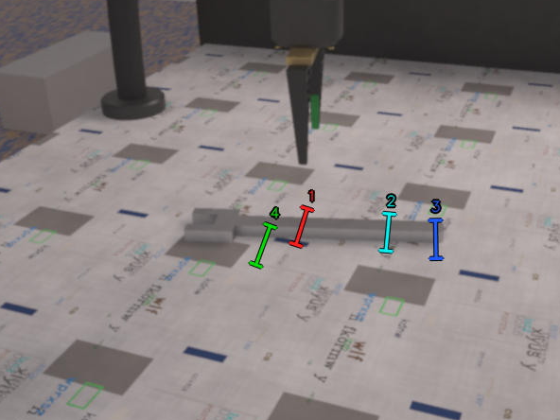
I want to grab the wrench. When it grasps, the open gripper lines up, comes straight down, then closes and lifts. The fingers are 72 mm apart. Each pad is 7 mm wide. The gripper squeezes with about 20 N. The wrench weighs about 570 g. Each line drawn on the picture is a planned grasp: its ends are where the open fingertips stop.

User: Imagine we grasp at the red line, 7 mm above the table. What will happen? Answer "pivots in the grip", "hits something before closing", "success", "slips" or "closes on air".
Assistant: success
